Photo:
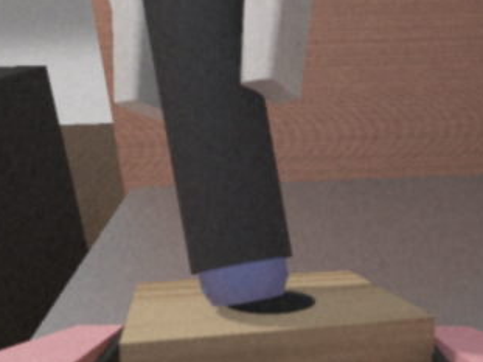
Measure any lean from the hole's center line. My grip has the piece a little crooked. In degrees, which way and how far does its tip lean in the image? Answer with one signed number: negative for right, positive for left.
-10°
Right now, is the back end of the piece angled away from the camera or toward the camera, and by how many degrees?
Away from the camera, 13 degrees
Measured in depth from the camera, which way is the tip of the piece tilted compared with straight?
Toward the camera
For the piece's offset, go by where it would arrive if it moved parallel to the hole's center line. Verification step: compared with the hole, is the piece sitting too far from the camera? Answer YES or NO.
NO
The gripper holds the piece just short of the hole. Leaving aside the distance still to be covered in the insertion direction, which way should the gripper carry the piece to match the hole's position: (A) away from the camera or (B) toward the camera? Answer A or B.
A
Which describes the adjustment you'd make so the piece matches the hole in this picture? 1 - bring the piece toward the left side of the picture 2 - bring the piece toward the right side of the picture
2
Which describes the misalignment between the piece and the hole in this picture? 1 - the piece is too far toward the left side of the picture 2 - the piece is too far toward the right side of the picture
1
